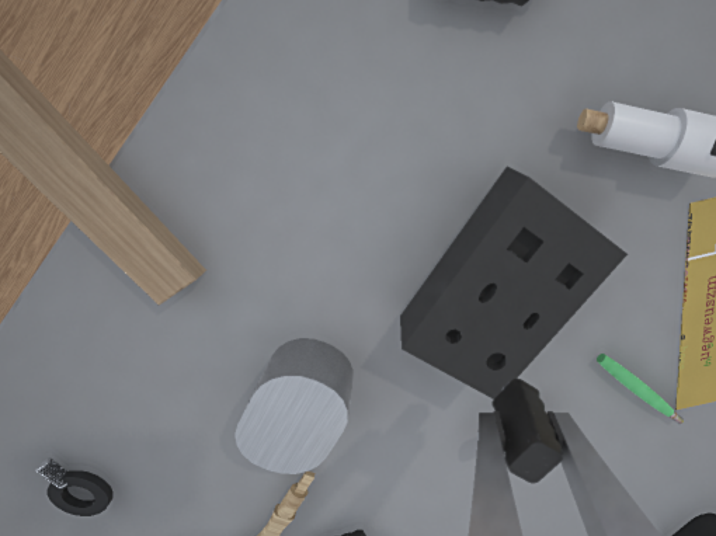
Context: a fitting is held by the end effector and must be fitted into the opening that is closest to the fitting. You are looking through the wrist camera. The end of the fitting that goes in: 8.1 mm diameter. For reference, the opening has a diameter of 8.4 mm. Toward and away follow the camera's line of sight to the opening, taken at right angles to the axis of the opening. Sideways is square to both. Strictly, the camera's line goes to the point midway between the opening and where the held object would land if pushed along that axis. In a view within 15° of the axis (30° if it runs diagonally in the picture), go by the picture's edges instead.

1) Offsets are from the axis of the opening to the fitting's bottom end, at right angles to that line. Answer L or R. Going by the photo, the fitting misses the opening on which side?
R
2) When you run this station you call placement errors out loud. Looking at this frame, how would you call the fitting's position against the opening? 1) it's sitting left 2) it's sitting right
2
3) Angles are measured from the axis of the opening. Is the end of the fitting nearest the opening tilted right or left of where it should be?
right
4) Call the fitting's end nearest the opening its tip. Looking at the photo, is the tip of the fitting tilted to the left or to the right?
To the right.
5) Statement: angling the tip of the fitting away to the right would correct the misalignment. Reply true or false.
false
